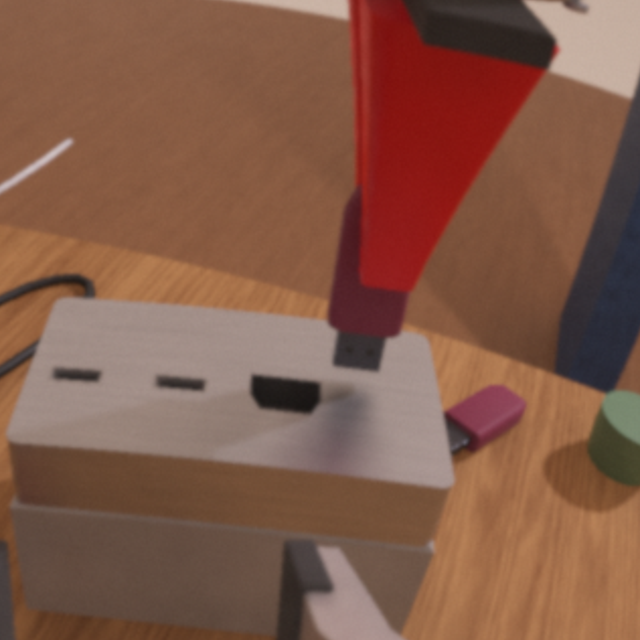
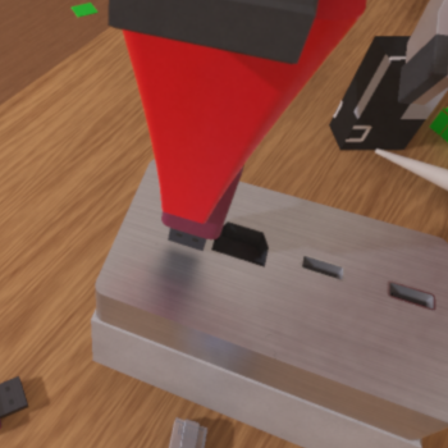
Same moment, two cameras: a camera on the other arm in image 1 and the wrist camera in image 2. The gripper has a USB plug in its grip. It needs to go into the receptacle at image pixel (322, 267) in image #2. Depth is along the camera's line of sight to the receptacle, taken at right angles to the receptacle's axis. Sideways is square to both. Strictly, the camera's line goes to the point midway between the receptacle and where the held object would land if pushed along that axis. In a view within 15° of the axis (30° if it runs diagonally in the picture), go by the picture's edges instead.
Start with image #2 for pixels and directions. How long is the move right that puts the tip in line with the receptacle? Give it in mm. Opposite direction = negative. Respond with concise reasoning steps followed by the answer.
Tip at (186, 240), receptacle at (322, 267)
Gap along the axis ≈ 4.8 mm
Pushed straight in, it lands at (184, 248)
Its miss has a component of 132.2 px left
Scale that way ≈ 3.21 px/mm
Offset = 132.2 / 3.21 = 41.2 mm
Answer: 41.2
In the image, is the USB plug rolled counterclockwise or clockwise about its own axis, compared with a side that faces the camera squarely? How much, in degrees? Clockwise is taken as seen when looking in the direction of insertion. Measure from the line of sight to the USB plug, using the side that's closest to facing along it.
clockwise, 3°
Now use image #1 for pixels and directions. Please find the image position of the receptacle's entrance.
(180, 383)
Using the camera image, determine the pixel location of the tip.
(355, 365)
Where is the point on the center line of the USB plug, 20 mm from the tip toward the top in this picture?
(368, 297)
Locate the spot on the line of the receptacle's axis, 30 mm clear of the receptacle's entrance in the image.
(184, 281)
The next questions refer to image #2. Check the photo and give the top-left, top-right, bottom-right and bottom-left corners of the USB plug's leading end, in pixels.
(171, 229), (206, 240), (203, 251), (167, 240)
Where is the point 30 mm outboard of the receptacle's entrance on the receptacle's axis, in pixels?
(362, 213)
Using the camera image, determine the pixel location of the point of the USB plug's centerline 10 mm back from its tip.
(190, 224)
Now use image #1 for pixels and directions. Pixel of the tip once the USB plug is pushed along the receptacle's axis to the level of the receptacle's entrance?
(352, 379)
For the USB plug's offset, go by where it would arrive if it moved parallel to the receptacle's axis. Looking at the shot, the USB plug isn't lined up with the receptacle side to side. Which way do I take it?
Left
